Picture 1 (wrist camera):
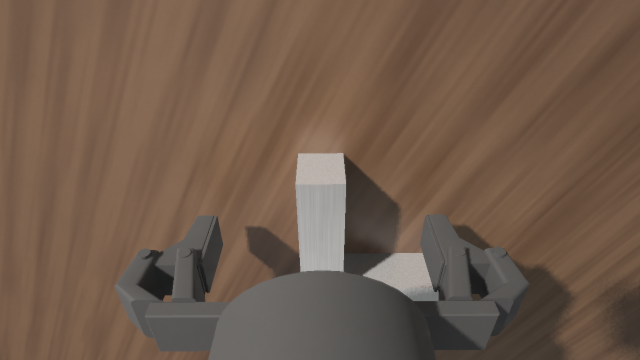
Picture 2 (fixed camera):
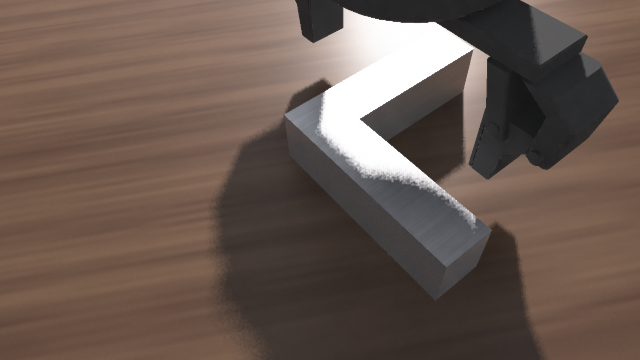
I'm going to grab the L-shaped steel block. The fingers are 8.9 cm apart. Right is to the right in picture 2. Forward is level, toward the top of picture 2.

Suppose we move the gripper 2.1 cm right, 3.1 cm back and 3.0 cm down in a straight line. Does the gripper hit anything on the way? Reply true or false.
true
